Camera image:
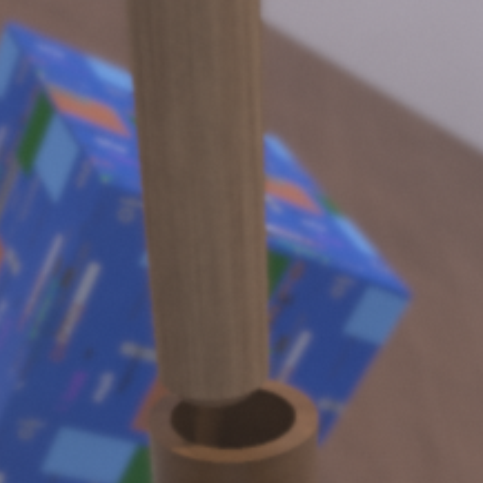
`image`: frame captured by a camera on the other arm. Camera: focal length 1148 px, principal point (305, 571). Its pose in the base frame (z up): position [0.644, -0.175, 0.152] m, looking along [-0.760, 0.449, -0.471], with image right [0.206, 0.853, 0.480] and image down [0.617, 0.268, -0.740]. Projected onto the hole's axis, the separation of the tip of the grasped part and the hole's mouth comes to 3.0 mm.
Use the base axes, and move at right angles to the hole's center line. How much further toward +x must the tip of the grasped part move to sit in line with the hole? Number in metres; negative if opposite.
0.000

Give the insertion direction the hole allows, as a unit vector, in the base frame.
[0.03, 0.49, -0.87]

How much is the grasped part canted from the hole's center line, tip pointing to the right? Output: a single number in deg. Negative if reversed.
0

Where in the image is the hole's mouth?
(233, 416)

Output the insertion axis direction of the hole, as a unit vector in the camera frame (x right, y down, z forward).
[0.00, 0.79, 0.61]

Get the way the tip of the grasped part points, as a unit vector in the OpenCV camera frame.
[0.00, 0.79, 0.61]

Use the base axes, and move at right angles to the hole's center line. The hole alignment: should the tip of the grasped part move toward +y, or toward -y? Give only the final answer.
+y

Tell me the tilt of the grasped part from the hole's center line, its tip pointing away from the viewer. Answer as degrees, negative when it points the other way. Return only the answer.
0

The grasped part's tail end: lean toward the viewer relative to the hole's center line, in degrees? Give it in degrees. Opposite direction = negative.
0

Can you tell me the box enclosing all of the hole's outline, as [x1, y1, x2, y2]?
[169, 386, 295, 449]

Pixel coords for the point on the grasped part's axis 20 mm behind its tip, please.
(202, 173)

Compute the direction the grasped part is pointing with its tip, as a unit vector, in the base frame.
[0.03, 0.49, -0.87]

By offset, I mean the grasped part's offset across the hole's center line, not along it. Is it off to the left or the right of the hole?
left

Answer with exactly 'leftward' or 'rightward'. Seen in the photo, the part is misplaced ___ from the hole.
leftward

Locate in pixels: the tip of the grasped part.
(214, 388)

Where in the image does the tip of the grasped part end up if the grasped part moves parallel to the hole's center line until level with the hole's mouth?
(216, 416)
